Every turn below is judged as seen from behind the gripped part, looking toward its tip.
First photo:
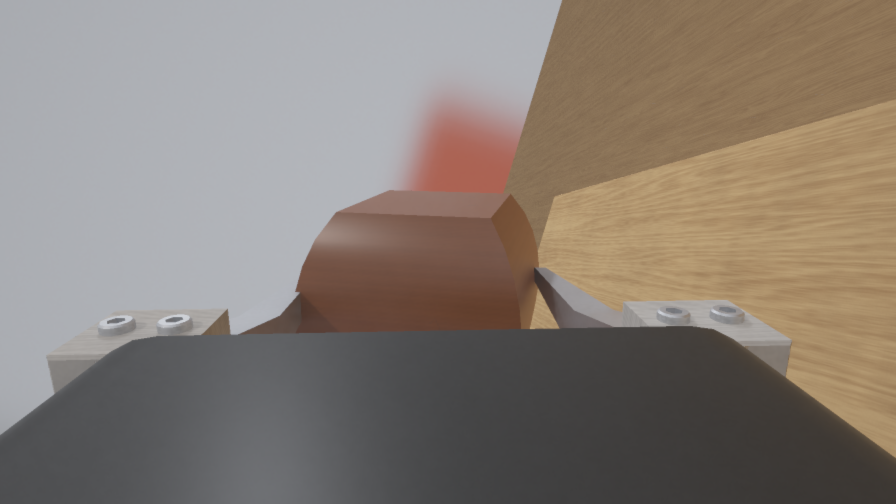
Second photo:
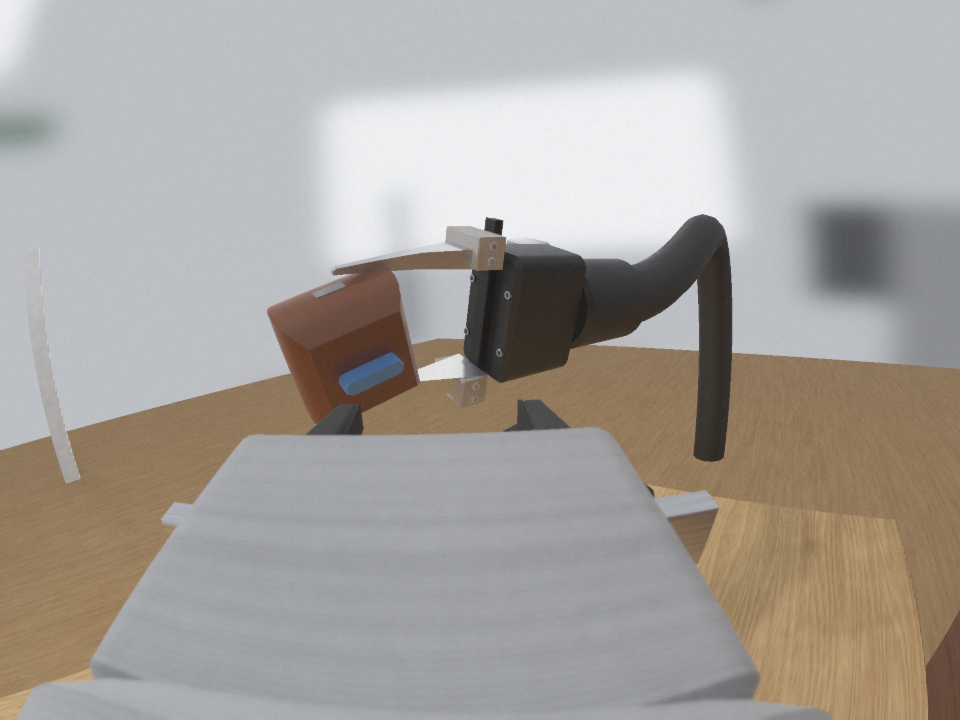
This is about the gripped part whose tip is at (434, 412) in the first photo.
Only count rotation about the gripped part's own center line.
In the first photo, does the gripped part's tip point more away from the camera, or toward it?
away
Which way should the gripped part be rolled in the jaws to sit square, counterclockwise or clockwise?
counterclockwise
